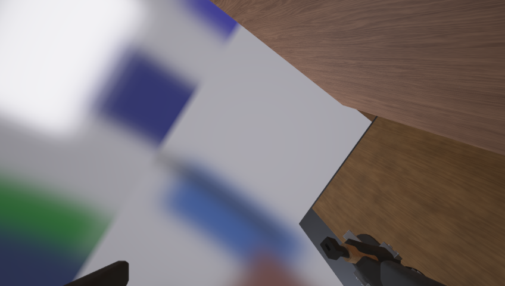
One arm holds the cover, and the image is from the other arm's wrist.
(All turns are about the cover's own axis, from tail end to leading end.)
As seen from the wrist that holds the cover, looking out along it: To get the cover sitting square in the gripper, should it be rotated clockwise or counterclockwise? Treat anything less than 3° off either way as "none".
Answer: Clockwise
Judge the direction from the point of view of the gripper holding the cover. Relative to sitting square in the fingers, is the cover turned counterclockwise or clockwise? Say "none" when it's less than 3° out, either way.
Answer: Counterclockwise
